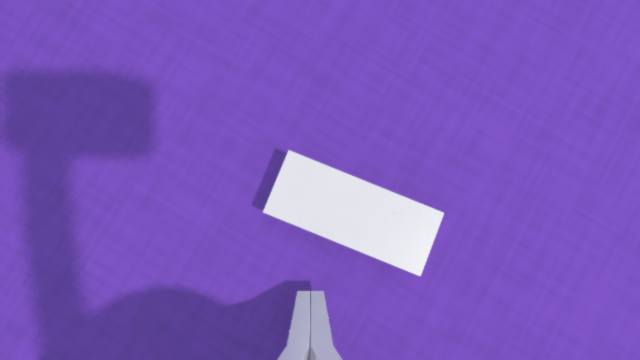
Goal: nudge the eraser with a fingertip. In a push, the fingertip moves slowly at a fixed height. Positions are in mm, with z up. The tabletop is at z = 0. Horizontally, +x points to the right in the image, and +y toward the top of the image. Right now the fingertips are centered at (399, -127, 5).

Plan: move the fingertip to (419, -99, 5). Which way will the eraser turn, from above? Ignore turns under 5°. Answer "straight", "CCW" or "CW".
CCW

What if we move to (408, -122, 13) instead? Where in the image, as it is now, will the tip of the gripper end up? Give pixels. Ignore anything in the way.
(341, 308)

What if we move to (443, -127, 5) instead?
(442, 317)
